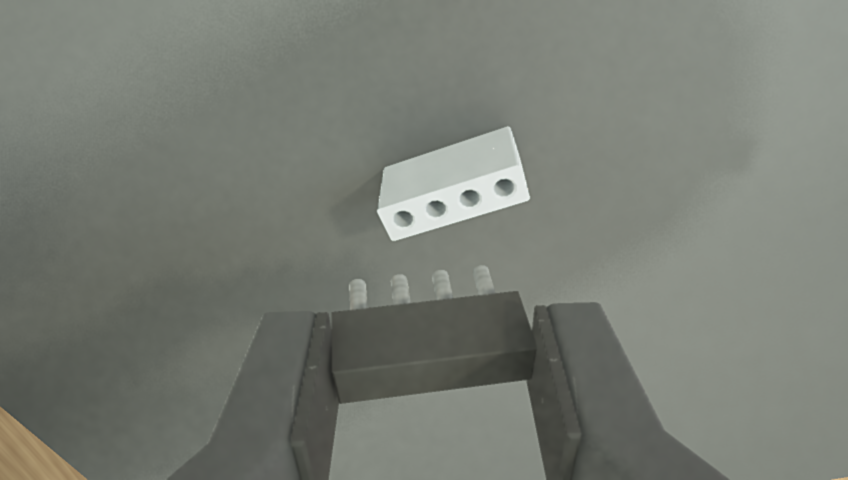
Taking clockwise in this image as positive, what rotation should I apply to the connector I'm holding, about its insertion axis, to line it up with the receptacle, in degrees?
-19°

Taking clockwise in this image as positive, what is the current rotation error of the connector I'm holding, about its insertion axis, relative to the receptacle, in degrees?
+19°

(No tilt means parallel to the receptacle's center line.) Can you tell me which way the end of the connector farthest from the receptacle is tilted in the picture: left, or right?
Right

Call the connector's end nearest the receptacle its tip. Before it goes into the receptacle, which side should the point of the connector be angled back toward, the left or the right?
It should be angled back toward the right.

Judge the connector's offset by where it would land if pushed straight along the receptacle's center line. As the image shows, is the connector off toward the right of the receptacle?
No

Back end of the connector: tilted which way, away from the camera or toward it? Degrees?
Away from the camera, 6°

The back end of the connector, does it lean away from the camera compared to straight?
Yes

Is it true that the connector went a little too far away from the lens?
Yes

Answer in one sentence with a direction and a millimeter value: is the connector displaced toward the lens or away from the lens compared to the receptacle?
It is displaced 2 mm away from the lens.
